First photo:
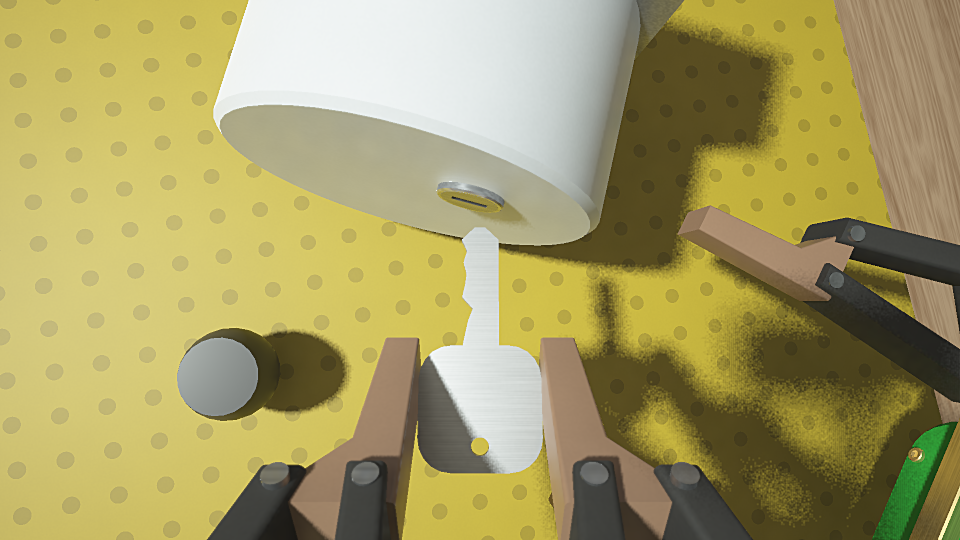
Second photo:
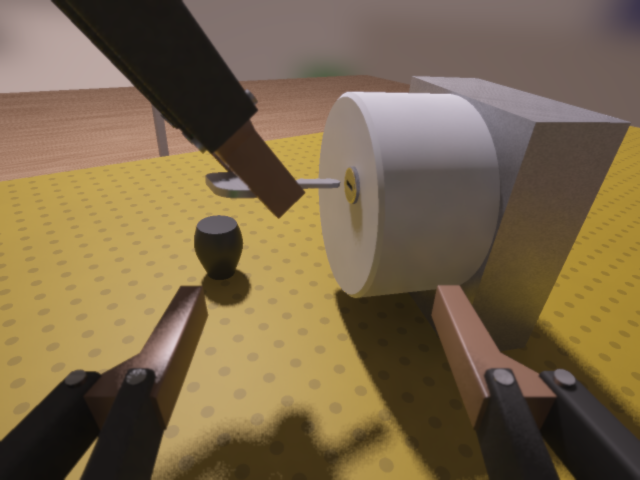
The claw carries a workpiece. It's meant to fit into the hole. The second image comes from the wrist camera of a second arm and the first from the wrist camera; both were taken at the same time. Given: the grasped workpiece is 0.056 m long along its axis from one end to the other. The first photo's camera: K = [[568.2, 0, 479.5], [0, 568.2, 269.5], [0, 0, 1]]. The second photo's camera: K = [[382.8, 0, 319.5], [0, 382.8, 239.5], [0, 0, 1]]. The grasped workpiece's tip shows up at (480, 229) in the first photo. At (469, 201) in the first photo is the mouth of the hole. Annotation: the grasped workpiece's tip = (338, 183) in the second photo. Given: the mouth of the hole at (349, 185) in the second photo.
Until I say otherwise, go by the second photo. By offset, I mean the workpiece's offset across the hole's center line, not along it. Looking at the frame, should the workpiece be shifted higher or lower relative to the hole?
Lower
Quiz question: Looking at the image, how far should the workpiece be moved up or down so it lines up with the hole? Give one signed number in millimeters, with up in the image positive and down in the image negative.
-1.3 mm
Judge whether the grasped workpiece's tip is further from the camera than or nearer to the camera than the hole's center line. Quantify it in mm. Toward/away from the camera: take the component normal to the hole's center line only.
nearer, 4.9 mm
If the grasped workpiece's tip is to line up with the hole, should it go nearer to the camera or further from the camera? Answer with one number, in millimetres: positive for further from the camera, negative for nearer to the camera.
4.9
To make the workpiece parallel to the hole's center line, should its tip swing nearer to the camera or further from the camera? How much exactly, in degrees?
nearer, 14 degrees
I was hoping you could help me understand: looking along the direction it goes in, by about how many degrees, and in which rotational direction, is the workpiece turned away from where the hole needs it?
8° counterclockwise
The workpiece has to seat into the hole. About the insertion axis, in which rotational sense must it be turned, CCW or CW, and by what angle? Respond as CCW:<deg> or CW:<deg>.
CW:8
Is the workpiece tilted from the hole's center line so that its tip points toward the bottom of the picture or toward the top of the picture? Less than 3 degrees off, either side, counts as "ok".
ok
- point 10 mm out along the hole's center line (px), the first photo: (459, 240)
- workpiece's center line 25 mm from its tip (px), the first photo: (480, 331)
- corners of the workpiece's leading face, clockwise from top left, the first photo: (474, 227), (485, 227), (485, 230), (474, 230)
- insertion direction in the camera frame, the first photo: [0.23, -0.96, 0.14]
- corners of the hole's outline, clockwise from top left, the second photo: (346, 179), (352, 186), (352, 191), (346, 184)
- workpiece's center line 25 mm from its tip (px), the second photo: (286, 183)
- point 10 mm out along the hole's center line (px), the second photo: (328, 186)
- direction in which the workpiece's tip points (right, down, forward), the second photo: [0.88, -0.08, 0.47]
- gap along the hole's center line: 6.7 mm
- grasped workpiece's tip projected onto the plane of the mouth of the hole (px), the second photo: (352, 182)
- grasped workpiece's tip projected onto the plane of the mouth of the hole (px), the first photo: (486, 203)
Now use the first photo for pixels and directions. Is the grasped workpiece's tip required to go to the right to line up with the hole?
no
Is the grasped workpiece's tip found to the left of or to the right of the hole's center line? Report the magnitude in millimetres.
right, 4.2 mm
